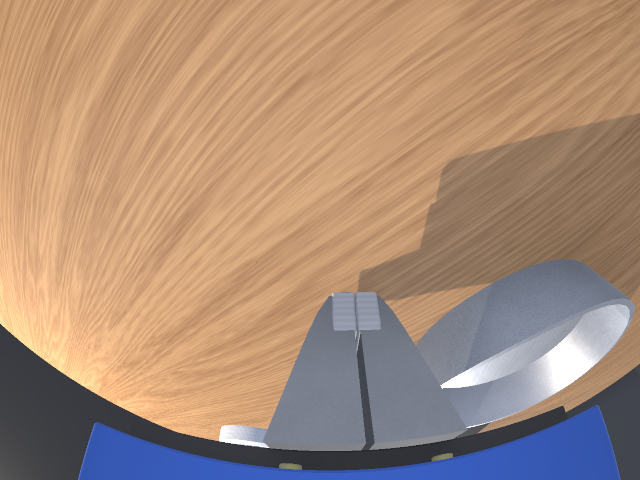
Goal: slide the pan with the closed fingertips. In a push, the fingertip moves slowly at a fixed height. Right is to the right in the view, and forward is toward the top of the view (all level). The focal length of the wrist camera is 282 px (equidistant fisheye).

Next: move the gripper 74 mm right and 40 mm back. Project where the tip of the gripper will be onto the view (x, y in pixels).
(483, 347)

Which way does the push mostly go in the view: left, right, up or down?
right

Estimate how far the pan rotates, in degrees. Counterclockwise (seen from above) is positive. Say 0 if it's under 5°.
0

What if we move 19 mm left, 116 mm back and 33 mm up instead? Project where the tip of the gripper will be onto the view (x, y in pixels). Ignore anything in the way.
(308, 450)

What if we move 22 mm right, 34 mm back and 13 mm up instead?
(396, 375)

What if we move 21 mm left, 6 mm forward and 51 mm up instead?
(280, 442)
